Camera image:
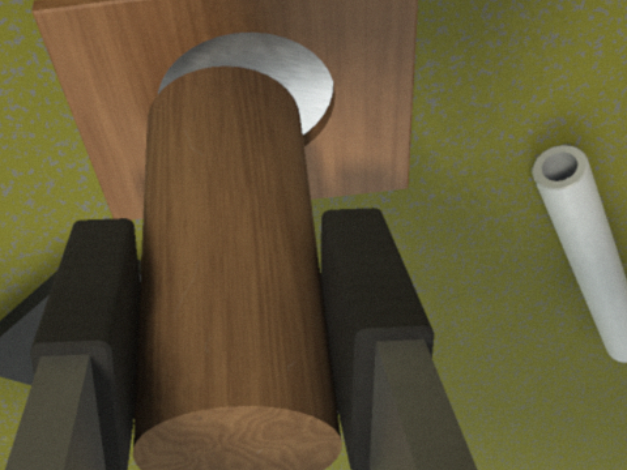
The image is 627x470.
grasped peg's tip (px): (224, 125)
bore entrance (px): (246, 104)
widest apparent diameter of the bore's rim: 177 px
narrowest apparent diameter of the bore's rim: 131 px
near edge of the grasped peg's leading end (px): (220, 66)
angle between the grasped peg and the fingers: 24.6°
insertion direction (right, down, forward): [-0.05, -0.78, 0.63]
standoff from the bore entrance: 2.0 mm
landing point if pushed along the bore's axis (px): (223, 117)
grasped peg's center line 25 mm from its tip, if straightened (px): (228, 234)

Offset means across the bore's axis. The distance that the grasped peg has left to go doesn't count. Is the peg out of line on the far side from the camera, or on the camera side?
On the far side from the camera, 3.0 mm.

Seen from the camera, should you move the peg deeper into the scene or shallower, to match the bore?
Shallower
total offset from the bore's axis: 5.2 mm
